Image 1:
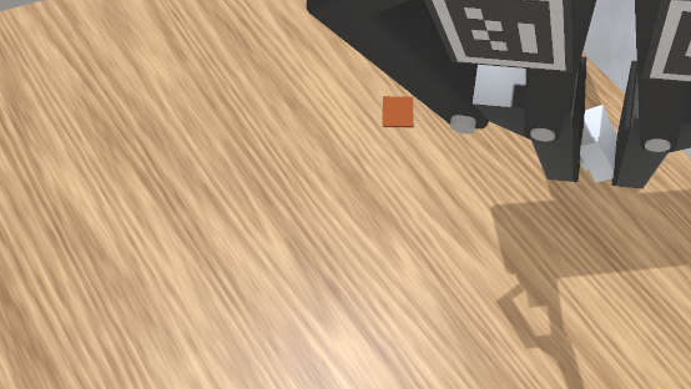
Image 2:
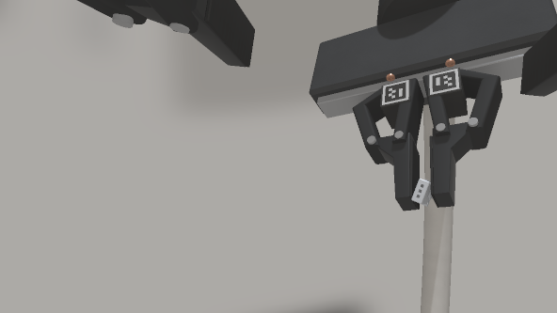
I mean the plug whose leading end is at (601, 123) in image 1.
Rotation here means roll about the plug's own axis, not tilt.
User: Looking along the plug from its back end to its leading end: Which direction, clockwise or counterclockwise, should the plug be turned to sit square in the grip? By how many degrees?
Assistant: 28 degrees clockwise
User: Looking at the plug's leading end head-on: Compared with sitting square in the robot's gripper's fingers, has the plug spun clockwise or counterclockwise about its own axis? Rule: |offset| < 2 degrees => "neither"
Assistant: Clockwise
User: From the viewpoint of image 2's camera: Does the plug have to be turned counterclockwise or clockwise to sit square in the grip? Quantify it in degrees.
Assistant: 28 degrees counterclockwise
